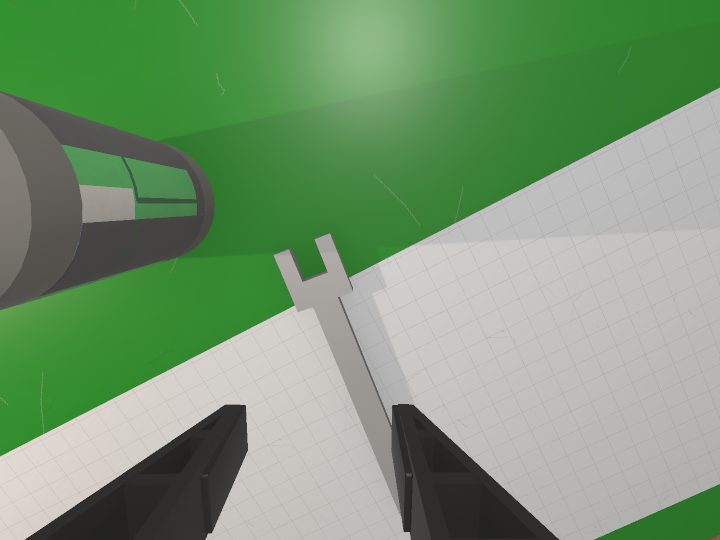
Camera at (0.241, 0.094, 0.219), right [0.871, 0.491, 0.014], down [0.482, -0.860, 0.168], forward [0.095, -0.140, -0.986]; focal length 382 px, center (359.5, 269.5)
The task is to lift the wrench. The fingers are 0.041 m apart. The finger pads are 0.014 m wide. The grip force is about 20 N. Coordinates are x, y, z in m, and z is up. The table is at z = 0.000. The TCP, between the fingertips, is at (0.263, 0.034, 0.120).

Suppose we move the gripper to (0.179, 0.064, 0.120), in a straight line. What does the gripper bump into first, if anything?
The bottle
